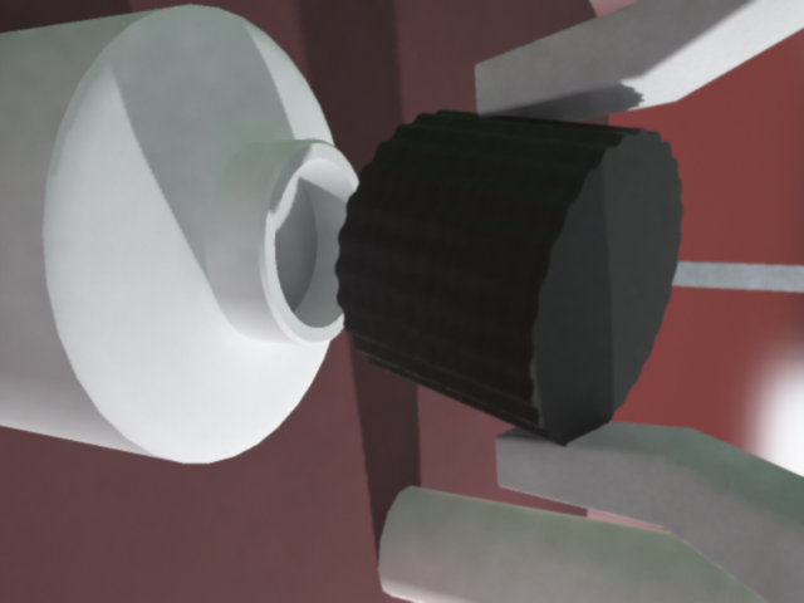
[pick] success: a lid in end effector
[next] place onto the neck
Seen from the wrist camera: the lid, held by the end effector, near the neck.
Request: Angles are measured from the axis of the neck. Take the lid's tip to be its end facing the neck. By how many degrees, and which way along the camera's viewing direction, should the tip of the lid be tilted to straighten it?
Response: 16° toward the camera
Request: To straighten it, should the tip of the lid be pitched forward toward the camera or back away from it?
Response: The tip should be pitched forward toward the camera.
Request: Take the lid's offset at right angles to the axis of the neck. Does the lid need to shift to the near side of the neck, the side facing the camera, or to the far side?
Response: far
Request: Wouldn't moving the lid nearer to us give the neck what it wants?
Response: No
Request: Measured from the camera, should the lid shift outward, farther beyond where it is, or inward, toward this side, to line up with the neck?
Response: Outward
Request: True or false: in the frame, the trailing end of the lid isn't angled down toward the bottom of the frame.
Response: False
